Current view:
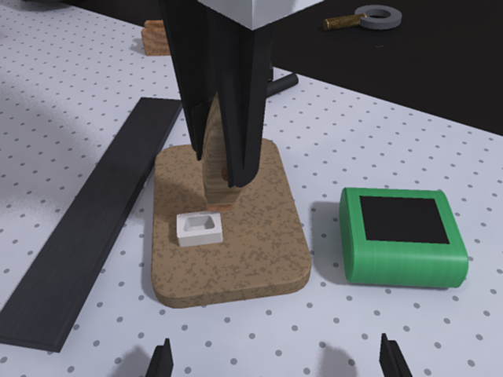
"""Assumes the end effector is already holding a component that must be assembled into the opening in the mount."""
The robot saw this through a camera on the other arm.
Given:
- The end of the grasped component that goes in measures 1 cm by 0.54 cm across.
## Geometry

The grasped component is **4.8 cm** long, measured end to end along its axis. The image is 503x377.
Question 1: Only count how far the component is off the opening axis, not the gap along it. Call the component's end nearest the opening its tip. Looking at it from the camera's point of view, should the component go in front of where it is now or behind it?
front

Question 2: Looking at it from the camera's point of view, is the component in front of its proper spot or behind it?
behind

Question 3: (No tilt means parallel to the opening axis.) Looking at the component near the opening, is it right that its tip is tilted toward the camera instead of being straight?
No

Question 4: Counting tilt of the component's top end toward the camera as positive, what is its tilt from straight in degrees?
7.0°

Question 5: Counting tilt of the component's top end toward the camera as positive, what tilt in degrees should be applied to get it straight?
-7.0°

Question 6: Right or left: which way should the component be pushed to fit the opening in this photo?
It should be pushed to the left.

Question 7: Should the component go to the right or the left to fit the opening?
It should go to the left.

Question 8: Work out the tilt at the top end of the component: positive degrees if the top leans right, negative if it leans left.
+9.0°

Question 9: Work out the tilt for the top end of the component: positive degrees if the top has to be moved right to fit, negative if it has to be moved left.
-9.0°
